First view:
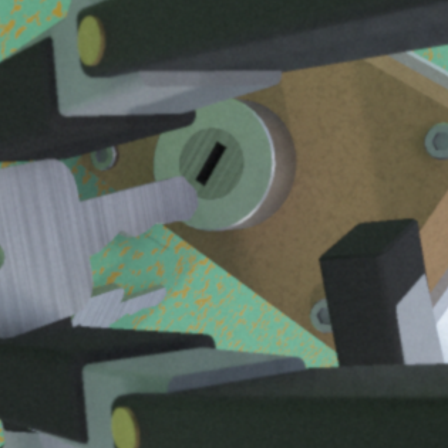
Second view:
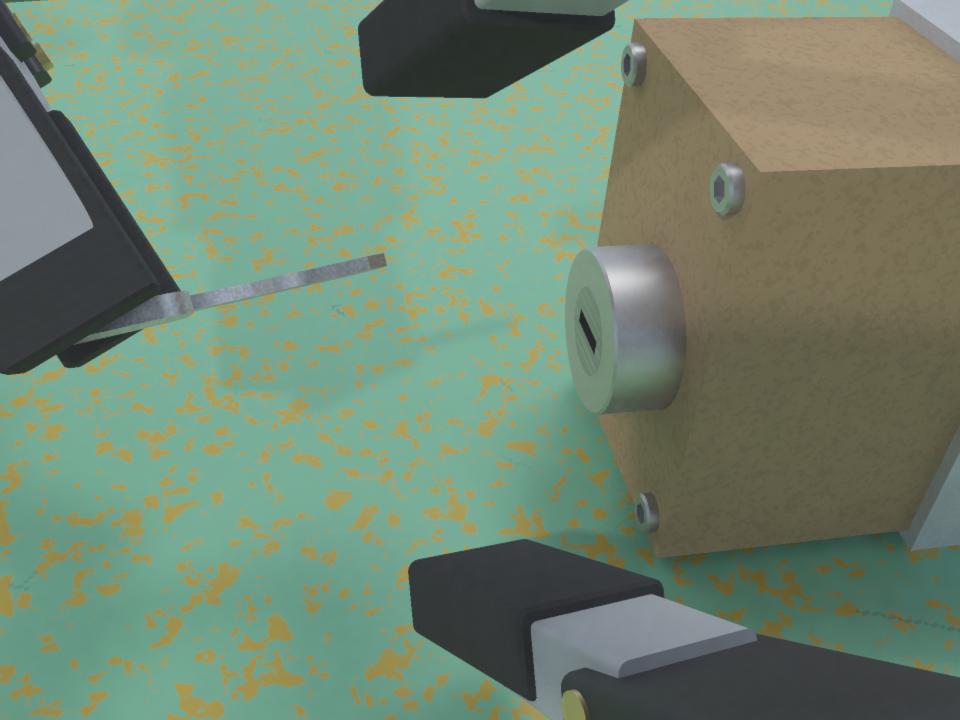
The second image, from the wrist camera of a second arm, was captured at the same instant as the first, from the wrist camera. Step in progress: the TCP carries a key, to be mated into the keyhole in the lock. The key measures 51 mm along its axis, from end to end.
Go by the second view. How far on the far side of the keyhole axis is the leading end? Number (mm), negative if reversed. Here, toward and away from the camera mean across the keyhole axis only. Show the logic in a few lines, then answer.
The second view: leading end at (383, 260), keyhole at (587, 331)
The first view: leading end at (192, 198), keyhole at (210, 163)
Let g be the gap along the axis, d the offset away from the second view's camera, and s the offset downward in the second view
s ≈ -12.8 mm
In the second view it looks 29.2 mm out along the axis: 0.96 g + 0.29 d + 0.01 s = 29.2
In the first view it looks 5.9 mm across the axis (down is positive): -0.99 d + 0.12 s = 5.9
Solving: g = 32.8 mm, d = -7.5 mm
Final answer: -7.5

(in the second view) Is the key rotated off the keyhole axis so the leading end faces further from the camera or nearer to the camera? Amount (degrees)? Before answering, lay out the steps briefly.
If it were straight, the key would be seen about 84° from end-on
It's seen about 75° from end-on
Its tail end leans 84 - 75 = 9° nearer to the camera, so its leading end points further from the camera
Final answer: Further, 9°

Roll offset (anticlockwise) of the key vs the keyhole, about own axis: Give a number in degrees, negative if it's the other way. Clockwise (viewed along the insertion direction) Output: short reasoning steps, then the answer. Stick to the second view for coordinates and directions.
Across its leading end, its midline runs from (381, 254) to (385, 266)
Matched to the keyhole, that would run from (383, 254) to (383, 265)
So it's rolled about 38° anticlockwise
Final answer: 38
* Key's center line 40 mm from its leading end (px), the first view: (22, 247)
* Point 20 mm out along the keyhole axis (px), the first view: (161, 162)
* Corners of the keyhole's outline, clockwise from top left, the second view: (581, 308), (596, 342), (594, 355), (579, 320)
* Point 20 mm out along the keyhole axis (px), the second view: (466, 339)
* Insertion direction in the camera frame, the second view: [0.98, -0.07, 0.19]
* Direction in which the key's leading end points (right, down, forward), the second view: [0.91, -0.25, 0.32]
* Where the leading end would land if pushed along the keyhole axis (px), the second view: (598, 249)
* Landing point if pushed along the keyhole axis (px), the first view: (272, 196)

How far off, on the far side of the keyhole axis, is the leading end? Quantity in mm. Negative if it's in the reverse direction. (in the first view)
-13.4
